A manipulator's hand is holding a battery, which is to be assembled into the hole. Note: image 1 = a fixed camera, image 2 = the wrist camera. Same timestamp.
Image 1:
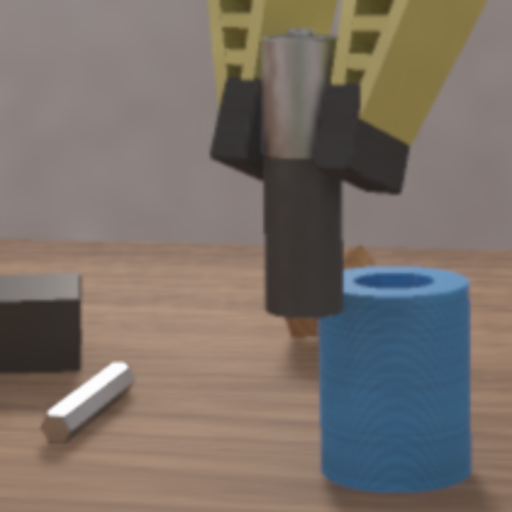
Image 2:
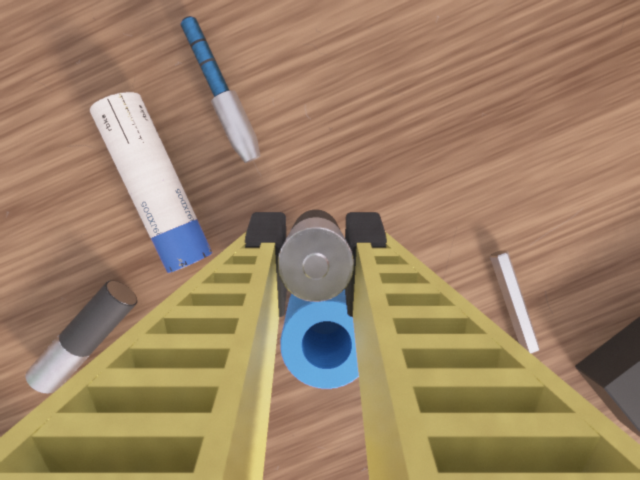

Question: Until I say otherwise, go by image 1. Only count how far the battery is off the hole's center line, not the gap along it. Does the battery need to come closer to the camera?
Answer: No.

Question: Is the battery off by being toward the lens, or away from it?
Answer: Toward the lens, 32.9 mm.

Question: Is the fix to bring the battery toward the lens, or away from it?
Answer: Away from the lens, 32.9 mm.

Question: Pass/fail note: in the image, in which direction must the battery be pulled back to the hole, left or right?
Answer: Right
